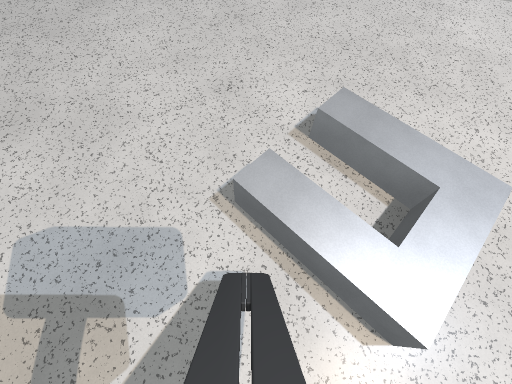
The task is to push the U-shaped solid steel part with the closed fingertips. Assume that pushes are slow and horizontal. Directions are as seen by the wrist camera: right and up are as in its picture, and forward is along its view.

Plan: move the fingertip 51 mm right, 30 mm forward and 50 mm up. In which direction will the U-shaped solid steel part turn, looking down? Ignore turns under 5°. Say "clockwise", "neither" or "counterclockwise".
clockwise

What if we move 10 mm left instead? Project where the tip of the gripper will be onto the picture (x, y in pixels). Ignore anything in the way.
(222, 276)

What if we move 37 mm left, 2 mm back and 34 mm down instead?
(159, 358)

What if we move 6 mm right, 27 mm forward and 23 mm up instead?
(259, 217)
